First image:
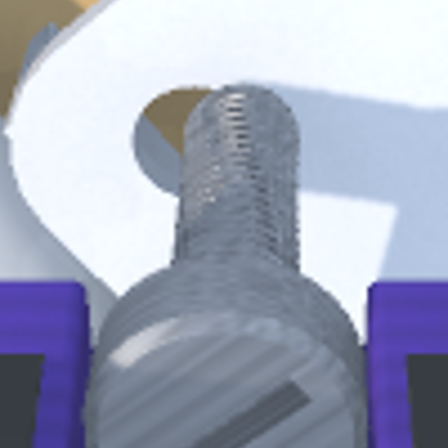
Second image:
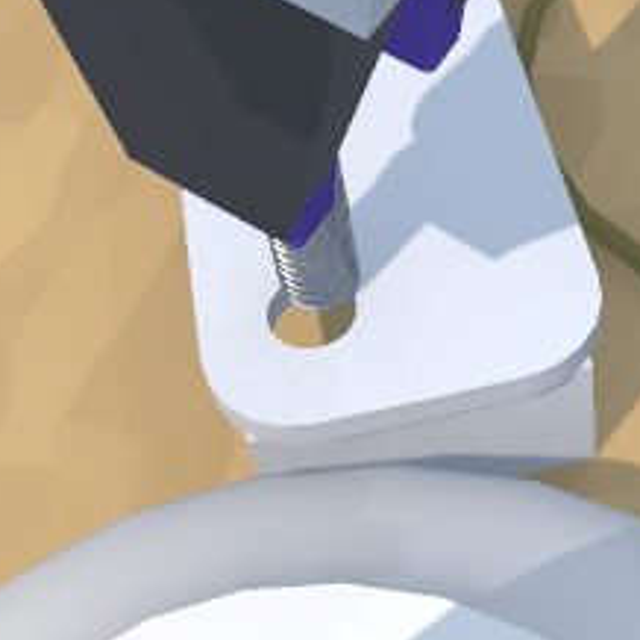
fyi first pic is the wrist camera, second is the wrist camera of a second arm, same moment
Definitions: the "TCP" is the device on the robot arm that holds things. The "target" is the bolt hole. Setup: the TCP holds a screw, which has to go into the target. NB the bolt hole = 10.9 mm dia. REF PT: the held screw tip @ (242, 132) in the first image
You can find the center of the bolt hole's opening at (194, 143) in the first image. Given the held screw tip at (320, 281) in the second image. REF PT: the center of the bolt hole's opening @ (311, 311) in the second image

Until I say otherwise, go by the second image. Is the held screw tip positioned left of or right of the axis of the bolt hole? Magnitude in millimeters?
2 mm right
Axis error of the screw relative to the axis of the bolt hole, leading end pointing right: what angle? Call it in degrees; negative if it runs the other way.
-0.7
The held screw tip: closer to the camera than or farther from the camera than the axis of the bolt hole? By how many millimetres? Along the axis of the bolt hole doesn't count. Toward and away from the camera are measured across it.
4 mm farther
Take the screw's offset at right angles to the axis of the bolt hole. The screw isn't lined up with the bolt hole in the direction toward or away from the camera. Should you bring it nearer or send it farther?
Nearer
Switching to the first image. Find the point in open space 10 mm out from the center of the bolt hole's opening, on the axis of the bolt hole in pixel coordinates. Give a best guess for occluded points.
(190, 198)
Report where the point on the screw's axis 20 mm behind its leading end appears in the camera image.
(235, 253)
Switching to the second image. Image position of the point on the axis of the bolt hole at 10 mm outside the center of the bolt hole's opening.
(298, 258)
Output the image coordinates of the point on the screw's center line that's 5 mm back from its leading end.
(315, 255)
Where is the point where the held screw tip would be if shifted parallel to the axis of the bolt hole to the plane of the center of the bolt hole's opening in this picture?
(321, 282)
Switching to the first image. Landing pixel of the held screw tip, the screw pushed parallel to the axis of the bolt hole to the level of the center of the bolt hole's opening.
(242, 131)
